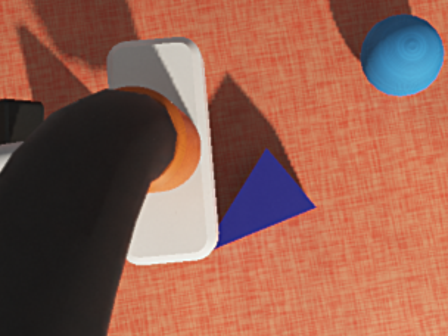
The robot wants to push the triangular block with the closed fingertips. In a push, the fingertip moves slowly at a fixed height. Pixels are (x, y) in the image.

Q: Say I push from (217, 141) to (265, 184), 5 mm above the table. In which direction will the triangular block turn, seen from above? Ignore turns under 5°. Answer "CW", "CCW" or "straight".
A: CW
